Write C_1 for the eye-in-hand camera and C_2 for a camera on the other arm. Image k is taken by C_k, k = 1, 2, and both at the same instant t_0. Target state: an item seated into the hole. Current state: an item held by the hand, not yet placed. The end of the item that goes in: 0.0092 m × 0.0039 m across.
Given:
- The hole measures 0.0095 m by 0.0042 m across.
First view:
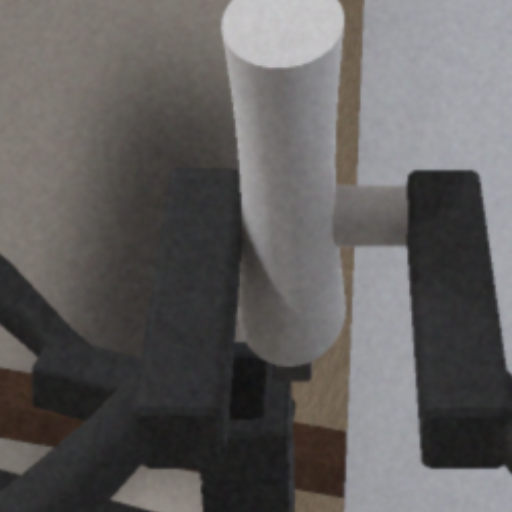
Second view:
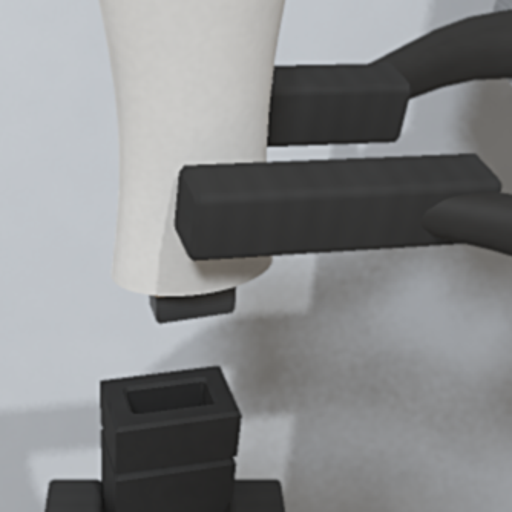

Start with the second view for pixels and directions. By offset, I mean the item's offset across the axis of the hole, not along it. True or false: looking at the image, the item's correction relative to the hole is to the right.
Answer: False
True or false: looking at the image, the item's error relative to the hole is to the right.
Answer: True
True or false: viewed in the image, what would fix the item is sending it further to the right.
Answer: False
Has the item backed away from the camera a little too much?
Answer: Yes
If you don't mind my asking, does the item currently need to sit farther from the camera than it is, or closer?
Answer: closer
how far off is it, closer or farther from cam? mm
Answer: farther, 6.1 mm
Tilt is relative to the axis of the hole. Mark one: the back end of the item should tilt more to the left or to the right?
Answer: right
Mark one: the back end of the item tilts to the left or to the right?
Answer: left
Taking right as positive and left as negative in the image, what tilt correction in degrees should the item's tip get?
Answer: -3°
